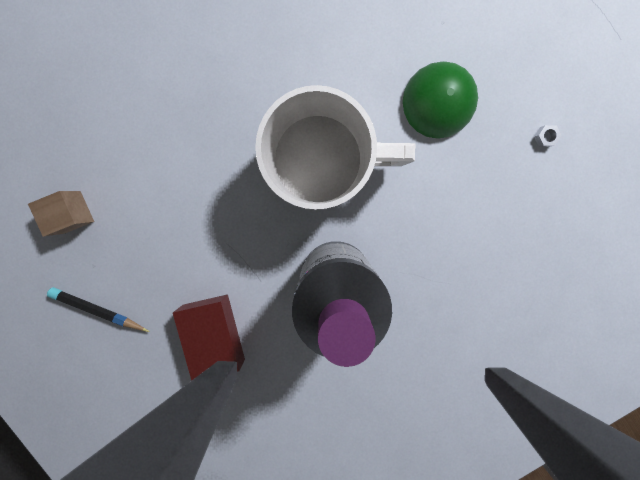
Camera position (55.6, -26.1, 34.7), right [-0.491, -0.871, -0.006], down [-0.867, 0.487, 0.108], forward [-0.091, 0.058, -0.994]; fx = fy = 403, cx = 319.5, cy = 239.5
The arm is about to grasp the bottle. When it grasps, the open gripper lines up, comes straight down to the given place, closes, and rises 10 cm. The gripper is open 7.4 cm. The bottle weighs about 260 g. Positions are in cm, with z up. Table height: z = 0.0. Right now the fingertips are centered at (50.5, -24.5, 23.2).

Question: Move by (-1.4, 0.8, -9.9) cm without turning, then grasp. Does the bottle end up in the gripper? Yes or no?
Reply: Yes
